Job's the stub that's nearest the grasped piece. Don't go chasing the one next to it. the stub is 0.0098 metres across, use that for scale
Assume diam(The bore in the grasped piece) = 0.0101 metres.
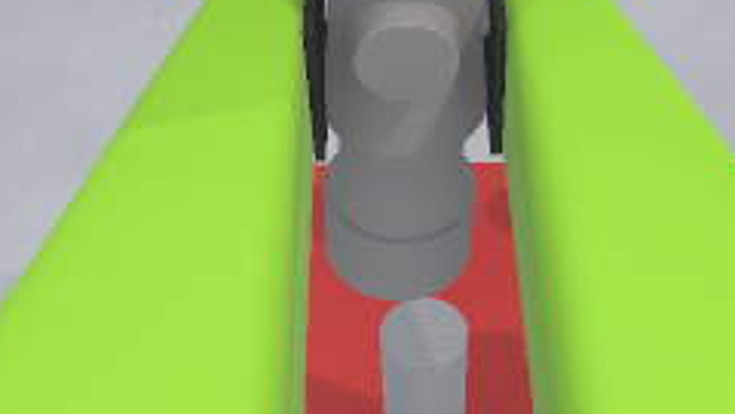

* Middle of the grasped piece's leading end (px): (397, 244)
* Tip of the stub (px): (423, 332)
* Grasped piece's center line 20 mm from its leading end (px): (402, 111)
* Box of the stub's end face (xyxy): [380, 297, 467, 369]
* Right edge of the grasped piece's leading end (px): (469, 244)
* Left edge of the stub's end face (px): (380, 333)
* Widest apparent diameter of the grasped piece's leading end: 144 px
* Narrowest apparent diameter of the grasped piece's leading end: 112 px
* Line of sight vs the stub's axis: 34°
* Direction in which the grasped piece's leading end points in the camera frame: [0.00, 0.76, 0.65]
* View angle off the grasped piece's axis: 38°
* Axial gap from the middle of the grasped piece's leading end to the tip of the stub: 11.1 mm
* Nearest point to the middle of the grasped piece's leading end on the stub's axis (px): (423, 273)
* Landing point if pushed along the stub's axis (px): (400, 304)

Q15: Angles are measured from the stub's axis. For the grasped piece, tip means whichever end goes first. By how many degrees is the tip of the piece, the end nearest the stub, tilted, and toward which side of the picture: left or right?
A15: 3° to the left

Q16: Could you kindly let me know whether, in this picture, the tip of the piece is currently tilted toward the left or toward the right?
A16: The tip is tilted toward the left.

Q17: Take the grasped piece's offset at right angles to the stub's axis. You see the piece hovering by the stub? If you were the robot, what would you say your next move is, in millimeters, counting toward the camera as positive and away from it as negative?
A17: +3.9 mm
